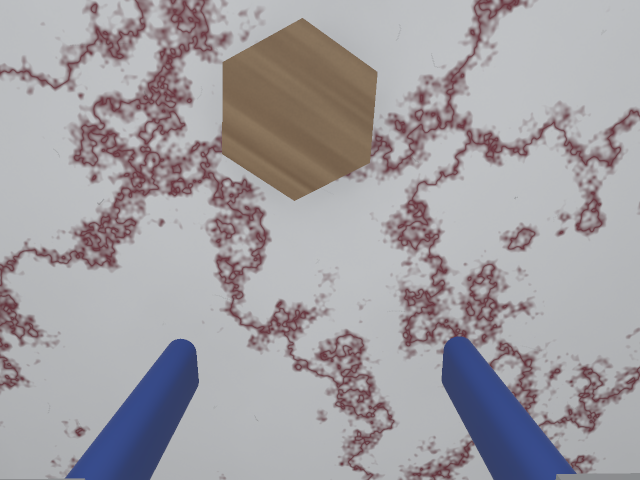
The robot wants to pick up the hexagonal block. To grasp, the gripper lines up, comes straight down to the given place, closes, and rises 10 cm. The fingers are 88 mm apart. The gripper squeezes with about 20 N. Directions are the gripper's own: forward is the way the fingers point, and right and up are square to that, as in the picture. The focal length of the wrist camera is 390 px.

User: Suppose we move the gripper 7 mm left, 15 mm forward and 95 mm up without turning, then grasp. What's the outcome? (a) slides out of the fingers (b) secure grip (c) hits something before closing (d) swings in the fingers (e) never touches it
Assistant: b
